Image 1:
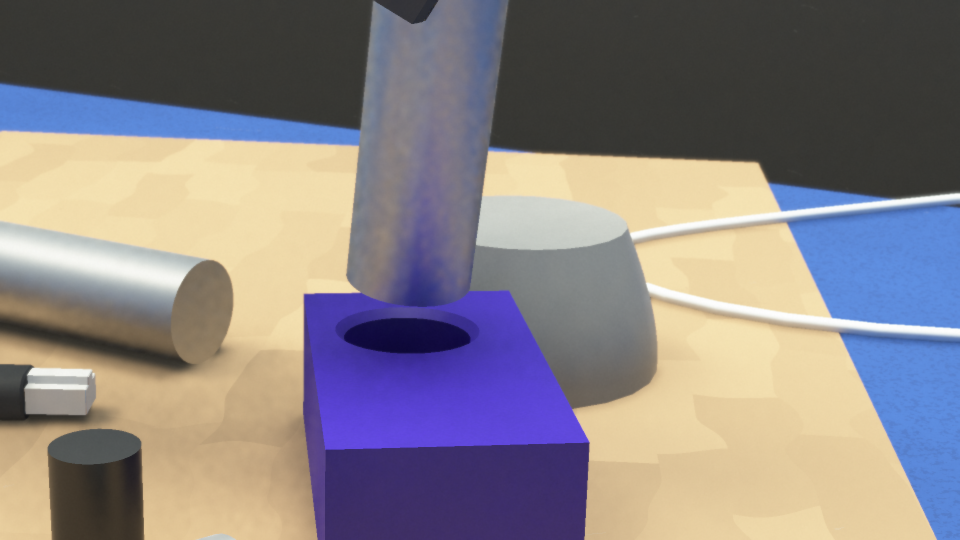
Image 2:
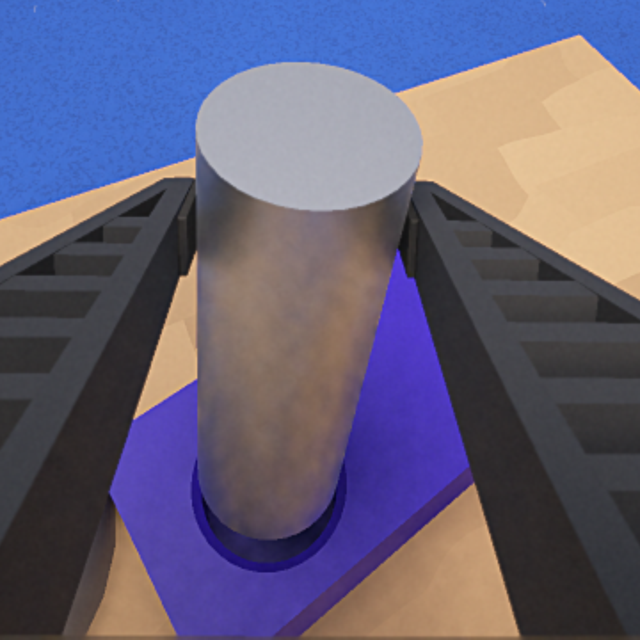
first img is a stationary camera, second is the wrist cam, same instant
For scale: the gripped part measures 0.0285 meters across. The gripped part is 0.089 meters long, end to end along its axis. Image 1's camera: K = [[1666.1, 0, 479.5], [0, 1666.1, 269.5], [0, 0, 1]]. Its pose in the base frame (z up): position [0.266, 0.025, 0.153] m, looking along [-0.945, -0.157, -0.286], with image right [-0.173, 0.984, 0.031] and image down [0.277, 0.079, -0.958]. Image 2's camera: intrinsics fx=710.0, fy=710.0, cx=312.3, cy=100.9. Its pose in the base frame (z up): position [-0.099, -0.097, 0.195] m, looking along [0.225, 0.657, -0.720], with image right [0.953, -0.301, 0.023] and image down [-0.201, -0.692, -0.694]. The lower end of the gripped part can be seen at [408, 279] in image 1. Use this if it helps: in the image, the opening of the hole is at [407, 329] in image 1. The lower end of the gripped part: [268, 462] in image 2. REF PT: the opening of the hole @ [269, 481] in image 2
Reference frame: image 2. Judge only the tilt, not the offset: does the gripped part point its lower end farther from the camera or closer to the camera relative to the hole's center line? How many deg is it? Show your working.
Lower end at [268, 462]
50 mm back along its center line: [287, 312]
If it were straight, that would be at [262, 353]
The difference has a component of 40.4 px farther from the camera
At about 6.09 px/mm, that's 40.4 / 6.09 = 6.6 mm
Its rear end leans asin(6.6 / 50) = 8° that way, so its lower end points closer to the camera
Answer: Closer, 8°
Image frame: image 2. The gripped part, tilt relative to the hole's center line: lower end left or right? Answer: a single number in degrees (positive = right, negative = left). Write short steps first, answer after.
Lower end at [268, 462]
50 mm back along its center line: [287, 312]
If it were straight, that would be at [262, 353]
The difference has a component of 28.7 px right
At about 6.47 px/mm, that's 28.7 / 6.47 = 4.4 mm
Its rear end leans asin(4.4 / 50) = 5° that way, so its lower end points left
Answer: -5
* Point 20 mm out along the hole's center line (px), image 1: [409, 246]
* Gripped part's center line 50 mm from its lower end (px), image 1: [432, 70]
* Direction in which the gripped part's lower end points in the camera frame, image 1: [-0.12, 0.91, 0.41]
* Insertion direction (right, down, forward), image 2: [-0.02, 0.69, 0.72]
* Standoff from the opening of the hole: 12.2 mm
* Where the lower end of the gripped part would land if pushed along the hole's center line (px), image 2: [270, 480]
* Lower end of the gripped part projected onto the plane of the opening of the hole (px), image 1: [407, 329]
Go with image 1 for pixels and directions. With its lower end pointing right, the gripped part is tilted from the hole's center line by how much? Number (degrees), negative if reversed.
-5
